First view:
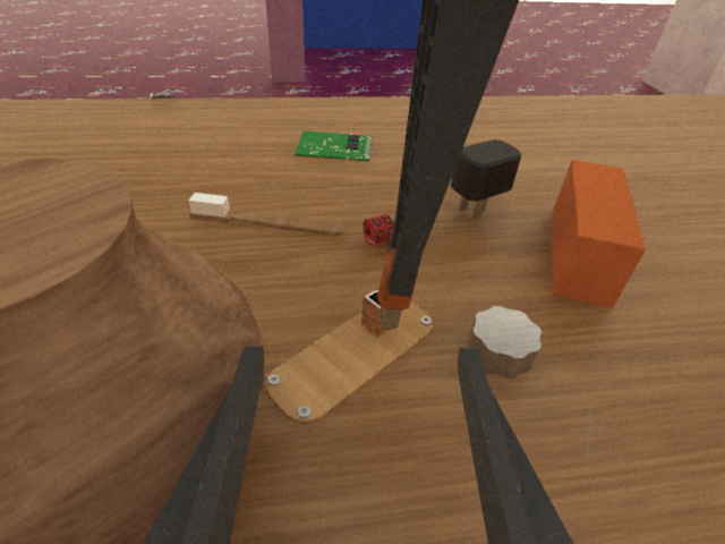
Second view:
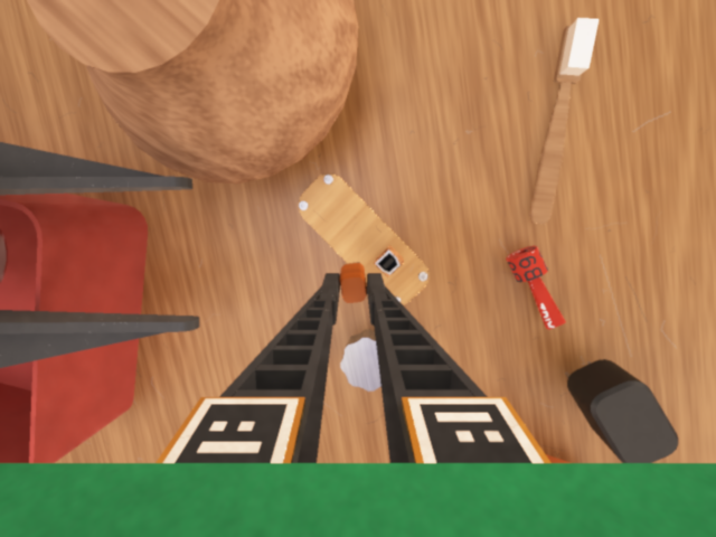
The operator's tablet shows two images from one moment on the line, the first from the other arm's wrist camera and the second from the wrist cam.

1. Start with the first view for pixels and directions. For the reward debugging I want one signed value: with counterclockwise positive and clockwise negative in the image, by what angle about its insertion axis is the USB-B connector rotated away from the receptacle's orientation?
-38°
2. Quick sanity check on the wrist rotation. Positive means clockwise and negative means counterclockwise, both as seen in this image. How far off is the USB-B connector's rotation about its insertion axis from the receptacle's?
38°
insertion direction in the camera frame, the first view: [-0.05, 0.75, 0.65]
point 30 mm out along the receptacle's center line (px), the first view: (385, 246)
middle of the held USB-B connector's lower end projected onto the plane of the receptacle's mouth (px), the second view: (354, 268)
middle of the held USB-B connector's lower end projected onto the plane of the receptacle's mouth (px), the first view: (387, 327)
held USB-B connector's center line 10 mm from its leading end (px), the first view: (392, 305)
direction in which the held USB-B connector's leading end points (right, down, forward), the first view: [-0.15, 0.83, 0.54]
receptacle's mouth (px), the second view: (388, 263)
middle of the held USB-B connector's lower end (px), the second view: (353, 269)
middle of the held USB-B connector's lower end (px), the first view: (388, 323)
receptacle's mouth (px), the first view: (379, 298)
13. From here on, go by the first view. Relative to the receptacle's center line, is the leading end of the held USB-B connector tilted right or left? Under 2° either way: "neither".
left
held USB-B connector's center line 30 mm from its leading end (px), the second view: (353, 287)
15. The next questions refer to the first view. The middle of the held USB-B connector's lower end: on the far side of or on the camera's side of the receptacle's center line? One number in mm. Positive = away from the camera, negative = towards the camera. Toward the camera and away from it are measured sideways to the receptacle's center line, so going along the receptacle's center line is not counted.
-17.4
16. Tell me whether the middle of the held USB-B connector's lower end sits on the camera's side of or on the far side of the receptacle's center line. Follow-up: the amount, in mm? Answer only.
camera's side, 17.4 mm
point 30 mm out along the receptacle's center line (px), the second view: (386, 273)
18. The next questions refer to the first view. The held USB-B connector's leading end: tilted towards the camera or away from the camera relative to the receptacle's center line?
towards
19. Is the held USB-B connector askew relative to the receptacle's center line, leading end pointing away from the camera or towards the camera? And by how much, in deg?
towards, 8°
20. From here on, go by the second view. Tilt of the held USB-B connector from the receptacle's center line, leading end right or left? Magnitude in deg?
left, 8°
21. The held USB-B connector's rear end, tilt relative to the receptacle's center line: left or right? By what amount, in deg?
right, 8°
